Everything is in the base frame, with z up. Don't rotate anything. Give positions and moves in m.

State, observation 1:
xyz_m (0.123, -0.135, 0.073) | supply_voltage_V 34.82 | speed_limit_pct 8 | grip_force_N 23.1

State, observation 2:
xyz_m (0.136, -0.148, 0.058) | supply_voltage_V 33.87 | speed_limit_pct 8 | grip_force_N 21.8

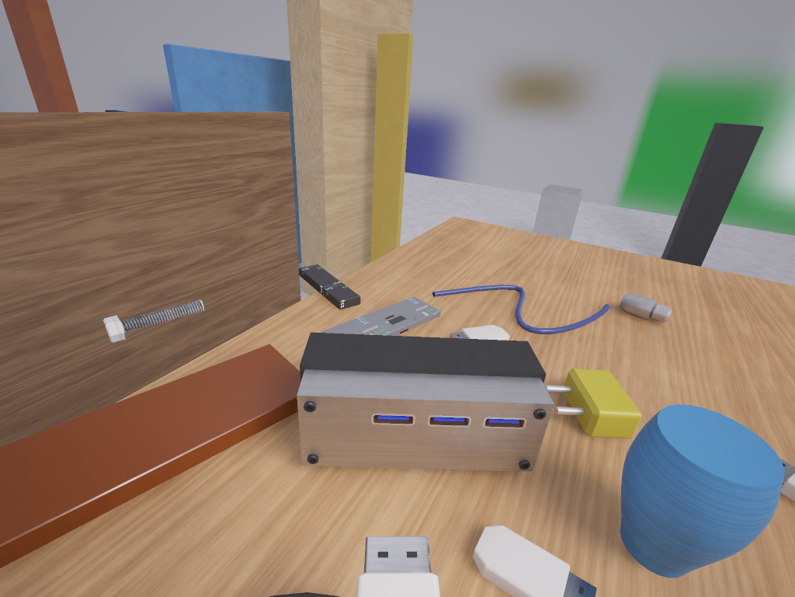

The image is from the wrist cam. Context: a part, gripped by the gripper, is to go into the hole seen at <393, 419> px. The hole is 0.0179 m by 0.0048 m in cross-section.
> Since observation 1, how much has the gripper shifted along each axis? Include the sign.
(0.013, -0.013, -0.015)

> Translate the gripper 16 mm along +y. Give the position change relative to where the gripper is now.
(0.000, 0.016, 0.000)
